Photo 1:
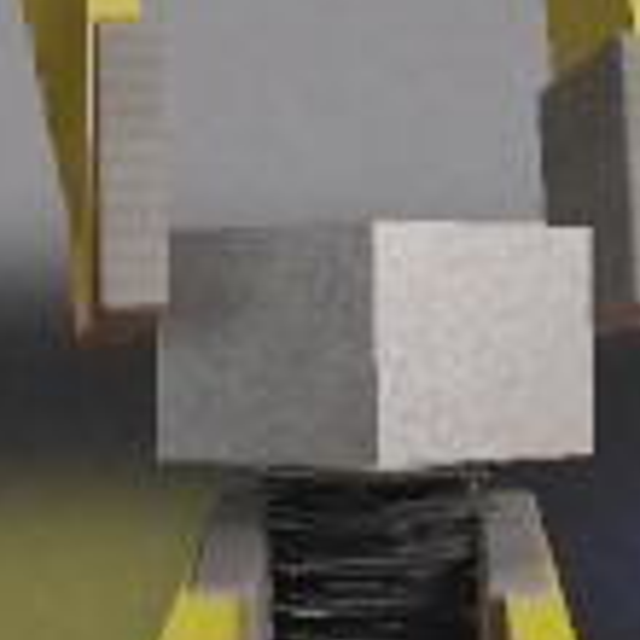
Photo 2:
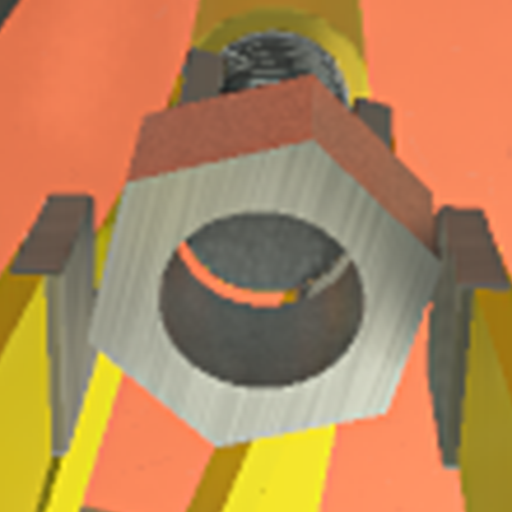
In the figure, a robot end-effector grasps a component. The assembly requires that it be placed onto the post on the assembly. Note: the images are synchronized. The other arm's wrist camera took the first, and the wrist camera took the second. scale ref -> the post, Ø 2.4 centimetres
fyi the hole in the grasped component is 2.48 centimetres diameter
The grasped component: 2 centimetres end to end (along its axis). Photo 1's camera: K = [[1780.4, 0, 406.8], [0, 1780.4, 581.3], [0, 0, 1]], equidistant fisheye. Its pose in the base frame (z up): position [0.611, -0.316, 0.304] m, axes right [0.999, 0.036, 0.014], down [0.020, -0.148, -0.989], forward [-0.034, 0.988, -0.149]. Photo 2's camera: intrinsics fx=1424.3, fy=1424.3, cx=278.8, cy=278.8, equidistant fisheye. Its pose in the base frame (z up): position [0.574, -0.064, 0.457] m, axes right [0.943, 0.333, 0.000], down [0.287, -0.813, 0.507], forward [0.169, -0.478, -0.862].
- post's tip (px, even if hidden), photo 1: [373, 454]
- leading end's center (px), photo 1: [373, 450]
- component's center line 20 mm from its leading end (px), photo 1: [371, 238]
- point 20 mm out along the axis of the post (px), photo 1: [371, 242]
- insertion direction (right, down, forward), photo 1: [0.01, 0.99, 0.15]
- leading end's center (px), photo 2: [266, 224]
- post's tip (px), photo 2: [266, 221]
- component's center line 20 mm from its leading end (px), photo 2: [261, 301]
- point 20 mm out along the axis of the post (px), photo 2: [261, 299]
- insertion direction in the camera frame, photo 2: [0.02, -0.50, 0.86]
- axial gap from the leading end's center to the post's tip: 0.4 mm
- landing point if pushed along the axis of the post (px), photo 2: [266, 223]
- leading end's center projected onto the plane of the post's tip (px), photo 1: [374, 454]
